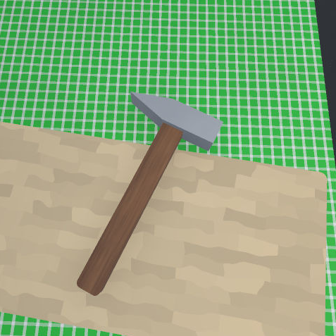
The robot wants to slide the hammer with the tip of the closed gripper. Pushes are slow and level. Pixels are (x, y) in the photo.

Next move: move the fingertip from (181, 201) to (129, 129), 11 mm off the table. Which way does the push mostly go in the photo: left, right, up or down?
up

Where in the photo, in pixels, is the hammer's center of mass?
(176, 129)

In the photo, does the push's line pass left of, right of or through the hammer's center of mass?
Left of it

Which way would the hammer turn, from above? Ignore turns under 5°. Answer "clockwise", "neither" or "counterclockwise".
clockwise
